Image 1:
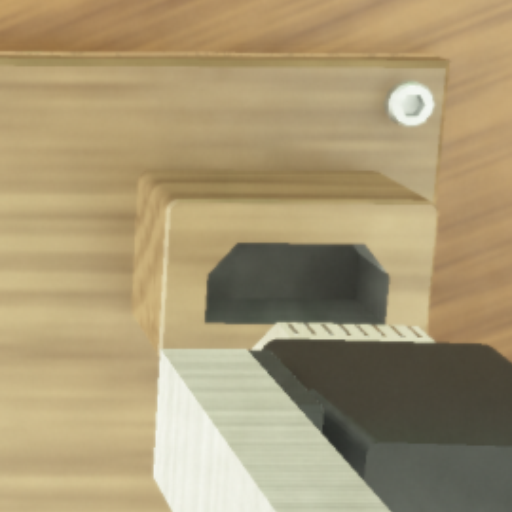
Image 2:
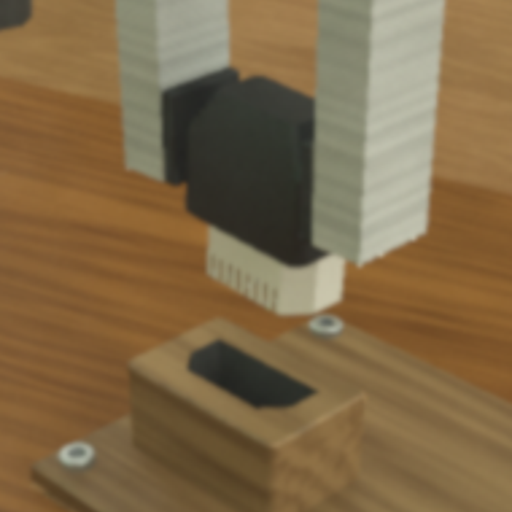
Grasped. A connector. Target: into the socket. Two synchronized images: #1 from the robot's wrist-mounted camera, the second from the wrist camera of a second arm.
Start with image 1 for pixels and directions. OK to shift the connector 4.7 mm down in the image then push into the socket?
No. That move goes the wrong way. Tilt the connector's rear end 3° right, pivoting on its leading end. Move the connector 4.7 mm up in the image. Then slide it straight in.
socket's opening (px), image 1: (297, 284)
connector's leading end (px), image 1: (343, 365)
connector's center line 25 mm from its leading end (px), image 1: (433, 468)
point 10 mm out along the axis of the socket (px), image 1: (328, 312)
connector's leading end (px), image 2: (265, 284)
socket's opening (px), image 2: (244, 376)
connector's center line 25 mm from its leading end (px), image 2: (275, 126)
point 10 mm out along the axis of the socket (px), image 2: (245, 319)
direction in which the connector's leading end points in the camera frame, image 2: [-0.03, 0.75, 0.66]
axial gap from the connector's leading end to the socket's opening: 14.0 mm
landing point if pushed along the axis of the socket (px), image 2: (263, 363)
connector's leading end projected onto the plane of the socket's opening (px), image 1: (299, 321)
